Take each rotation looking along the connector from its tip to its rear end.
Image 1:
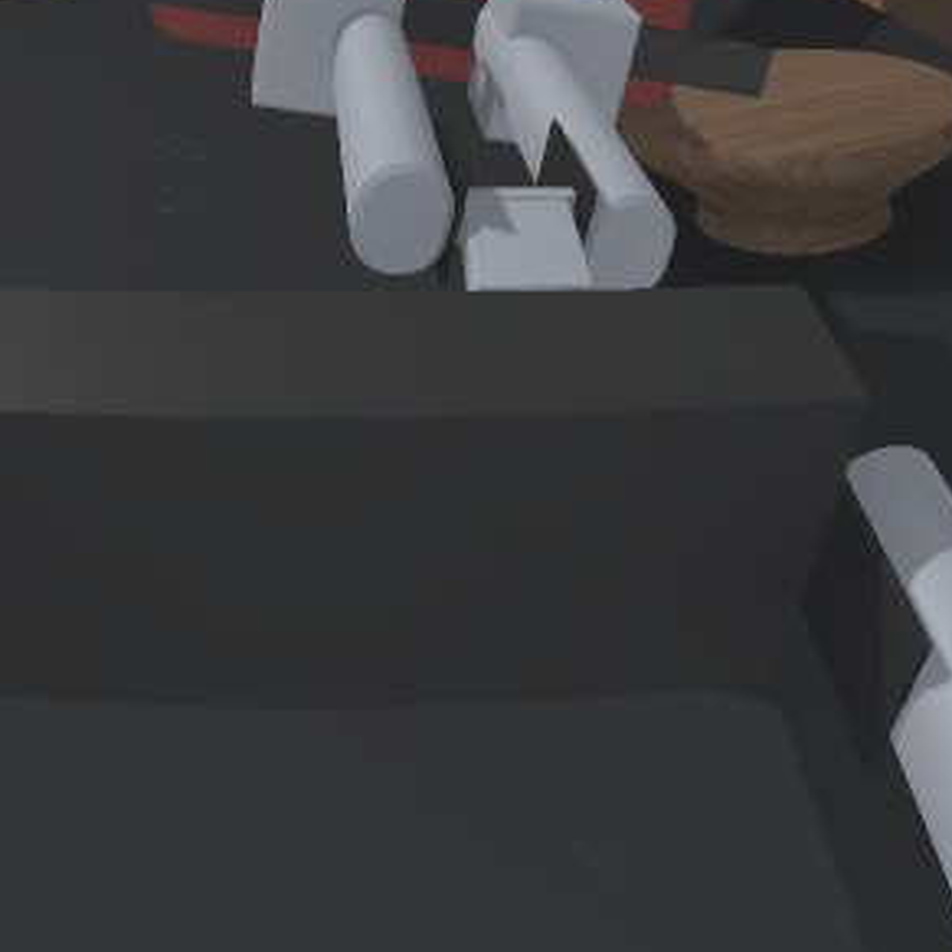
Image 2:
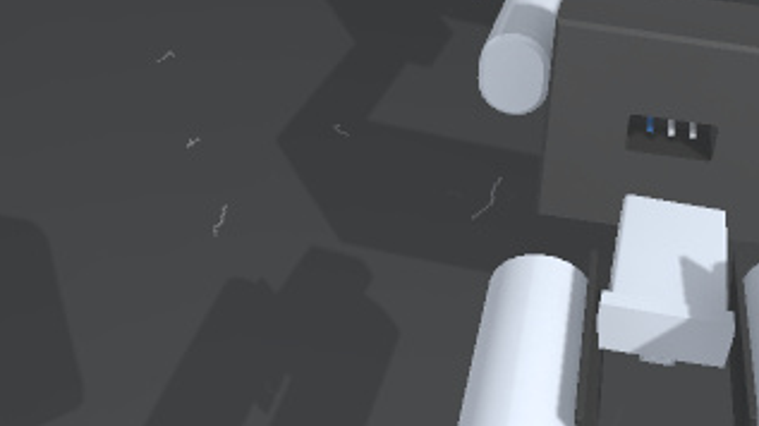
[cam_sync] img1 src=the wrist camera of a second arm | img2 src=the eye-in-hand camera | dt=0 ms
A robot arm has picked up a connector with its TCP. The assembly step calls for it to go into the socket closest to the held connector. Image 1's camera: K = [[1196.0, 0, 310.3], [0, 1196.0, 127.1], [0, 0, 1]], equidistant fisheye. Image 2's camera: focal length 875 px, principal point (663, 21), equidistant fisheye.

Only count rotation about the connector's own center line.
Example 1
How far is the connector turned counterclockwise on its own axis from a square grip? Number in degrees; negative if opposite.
+10.6

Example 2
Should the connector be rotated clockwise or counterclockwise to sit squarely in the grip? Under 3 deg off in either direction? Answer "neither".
Clockwise
